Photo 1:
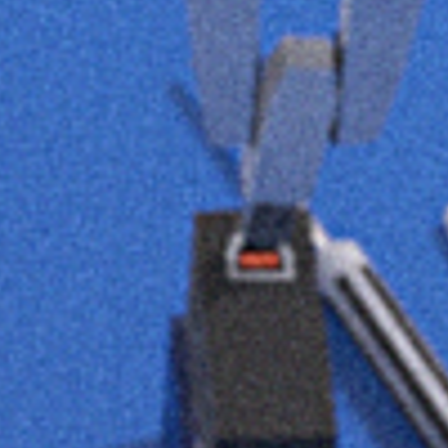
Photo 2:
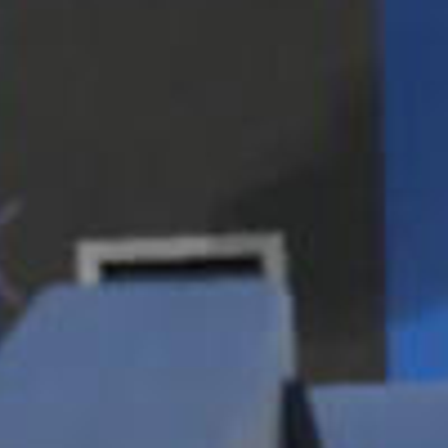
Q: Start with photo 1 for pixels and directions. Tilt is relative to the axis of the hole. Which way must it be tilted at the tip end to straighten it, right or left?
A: right
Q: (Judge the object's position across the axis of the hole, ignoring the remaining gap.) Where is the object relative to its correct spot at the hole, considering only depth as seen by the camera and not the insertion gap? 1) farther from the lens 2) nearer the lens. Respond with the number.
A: 2
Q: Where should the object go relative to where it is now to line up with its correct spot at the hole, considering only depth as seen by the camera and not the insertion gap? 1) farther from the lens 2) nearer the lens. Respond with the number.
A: 1
